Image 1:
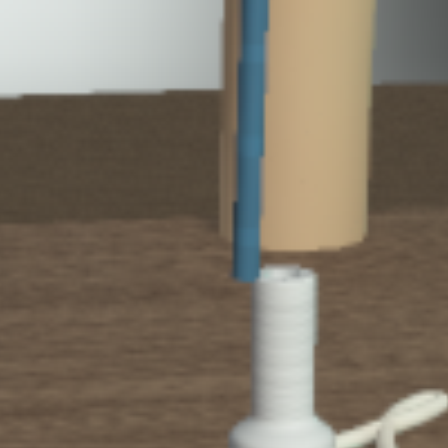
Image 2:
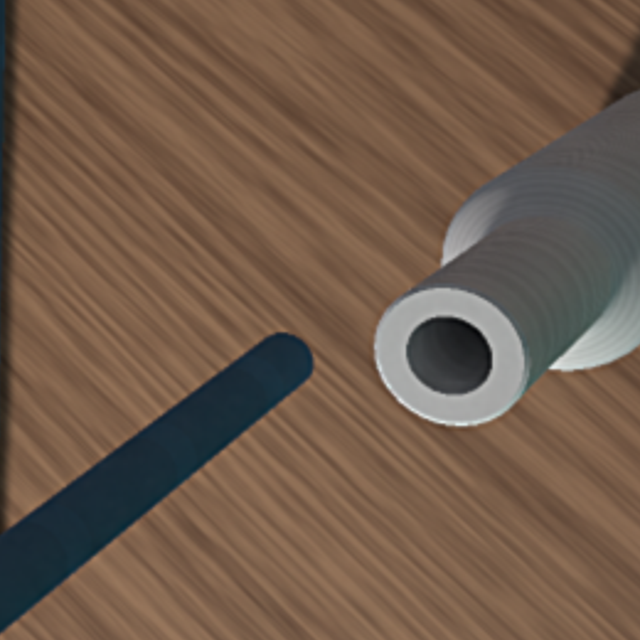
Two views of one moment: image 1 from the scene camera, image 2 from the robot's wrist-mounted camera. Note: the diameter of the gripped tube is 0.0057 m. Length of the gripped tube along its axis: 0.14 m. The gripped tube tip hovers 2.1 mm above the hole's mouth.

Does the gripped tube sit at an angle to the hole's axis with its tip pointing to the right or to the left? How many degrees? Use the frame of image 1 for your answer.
2° left
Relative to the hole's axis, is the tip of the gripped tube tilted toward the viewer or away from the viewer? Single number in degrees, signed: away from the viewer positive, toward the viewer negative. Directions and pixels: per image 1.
2
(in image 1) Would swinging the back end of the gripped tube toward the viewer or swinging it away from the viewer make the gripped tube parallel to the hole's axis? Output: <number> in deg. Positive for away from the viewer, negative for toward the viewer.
2
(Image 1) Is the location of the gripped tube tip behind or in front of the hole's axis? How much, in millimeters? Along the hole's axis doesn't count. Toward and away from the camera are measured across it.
12.4 mm in front
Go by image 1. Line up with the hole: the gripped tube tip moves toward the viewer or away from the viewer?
Away
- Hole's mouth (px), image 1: [283, 273]
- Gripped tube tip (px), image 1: [245, 277]
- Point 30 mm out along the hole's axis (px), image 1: [284, 133]
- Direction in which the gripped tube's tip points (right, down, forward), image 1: [-0.04, 0.92, 0.39]
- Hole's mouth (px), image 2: [448, 355]
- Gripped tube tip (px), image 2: [285, 359]
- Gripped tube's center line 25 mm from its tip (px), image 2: [173, 447]
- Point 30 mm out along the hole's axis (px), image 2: [331, 453]
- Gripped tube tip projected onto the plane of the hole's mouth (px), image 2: [293, 354]
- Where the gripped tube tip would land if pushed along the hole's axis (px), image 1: [245, 287]
